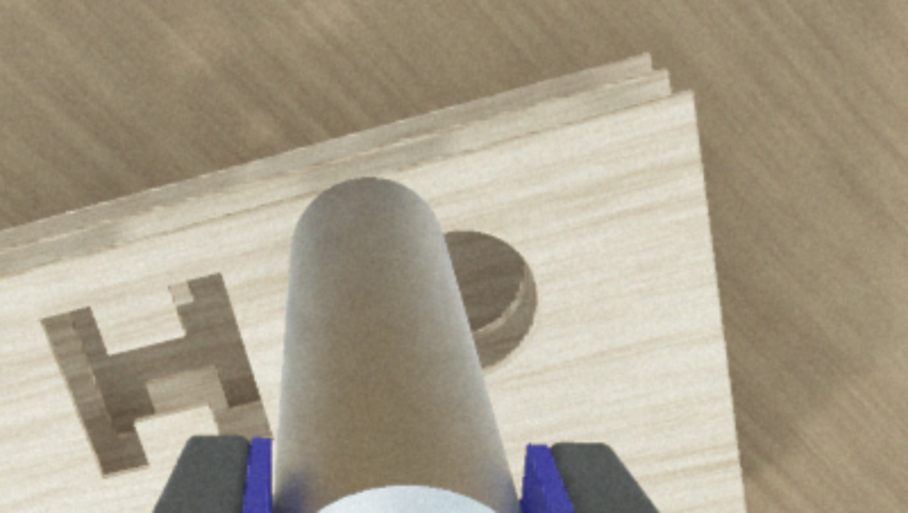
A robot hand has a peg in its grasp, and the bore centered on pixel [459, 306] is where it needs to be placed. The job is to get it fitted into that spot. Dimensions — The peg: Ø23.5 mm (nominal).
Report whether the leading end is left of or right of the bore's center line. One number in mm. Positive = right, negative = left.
-13.0

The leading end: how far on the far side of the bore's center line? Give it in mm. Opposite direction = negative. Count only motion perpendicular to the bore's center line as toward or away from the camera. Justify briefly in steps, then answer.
Leading end at (366, 248), bore at (459, 306)
Gap along the axis ≈ 13.3 mm
Pushed straight in, it lands at (364, 221)
Its miss has a component of 101.4 px towards the camera
Scale that way ≈ 5.68 px/mm
Offset = 101.4 / 5.68 = 17.9 mm
Answer: -17.9

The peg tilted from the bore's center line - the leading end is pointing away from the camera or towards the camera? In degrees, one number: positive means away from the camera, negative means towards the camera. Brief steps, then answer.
Leading end at (366, 248)
50 mm back along its center line: (380, 381)
If it were straight, that would be at (378, 389)
The difference has a component of 7.8 px towards the camera
At about 7.6 px/mm, that's 7.8 / 7.6 = 1.0 mm
Its back end leans asin(1.0 / 50) = 1° that way, so its leading end points away from the camera
Answer: +1
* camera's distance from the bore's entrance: 21.5 cm
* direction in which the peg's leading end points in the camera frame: [0.05, -0.45, 0.89]
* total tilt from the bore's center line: 1°
